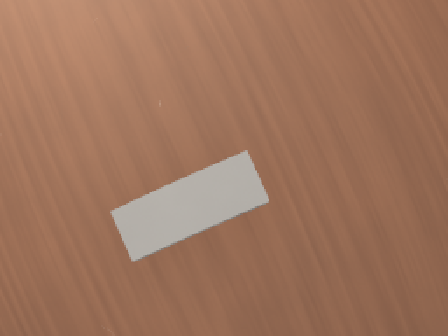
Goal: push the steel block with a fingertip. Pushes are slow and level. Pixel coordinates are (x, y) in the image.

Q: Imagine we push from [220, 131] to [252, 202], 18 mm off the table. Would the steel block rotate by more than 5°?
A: Yes.
